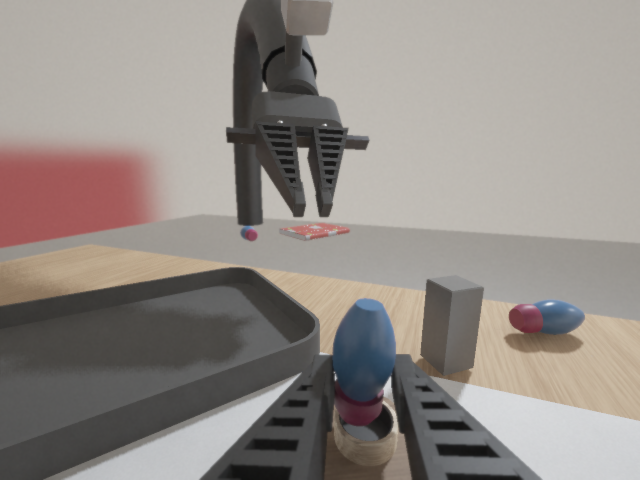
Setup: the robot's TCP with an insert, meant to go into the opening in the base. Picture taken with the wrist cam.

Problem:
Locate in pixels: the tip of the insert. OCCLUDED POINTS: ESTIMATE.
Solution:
(356, 411)

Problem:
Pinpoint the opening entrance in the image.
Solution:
(365, 416)

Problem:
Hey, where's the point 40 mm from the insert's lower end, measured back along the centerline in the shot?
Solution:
(368, 312)

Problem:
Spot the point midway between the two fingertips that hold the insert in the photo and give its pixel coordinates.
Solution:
(362, 370)

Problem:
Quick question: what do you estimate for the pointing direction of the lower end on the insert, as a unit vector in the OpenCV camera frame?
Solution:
[-0.08, 0.97, 0.23]

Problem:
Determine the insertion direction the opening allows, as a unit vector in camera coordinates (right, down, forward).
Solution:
[0.00, 0.97, 0.23]

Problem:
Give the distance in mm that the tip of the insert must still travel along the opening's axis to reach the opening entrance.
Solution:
1.7 mm

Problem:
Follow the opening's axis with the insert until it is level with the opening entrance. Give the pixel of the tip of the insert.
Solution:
(355, 415)

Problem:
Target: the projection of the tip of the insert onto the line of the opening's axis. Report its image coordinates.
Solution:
(366, 413)

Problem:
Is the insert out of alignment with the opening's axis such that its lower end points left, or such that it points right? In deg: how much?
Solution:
Left, 4 degrees

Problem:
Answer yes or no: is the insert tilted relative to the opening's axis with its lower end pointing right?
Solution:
No

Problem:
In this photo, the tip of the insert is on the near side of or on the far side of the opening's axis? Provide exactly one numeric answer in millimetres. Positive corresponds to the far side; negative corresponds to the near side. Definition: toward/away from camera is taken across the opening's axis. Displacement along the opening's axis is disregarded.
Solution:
0.0

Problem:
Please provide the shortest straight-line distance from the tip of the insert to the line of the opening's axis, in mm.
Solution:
3.6 mm

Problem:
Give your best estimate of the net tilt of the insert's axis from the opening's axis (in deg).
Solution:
5 degrees
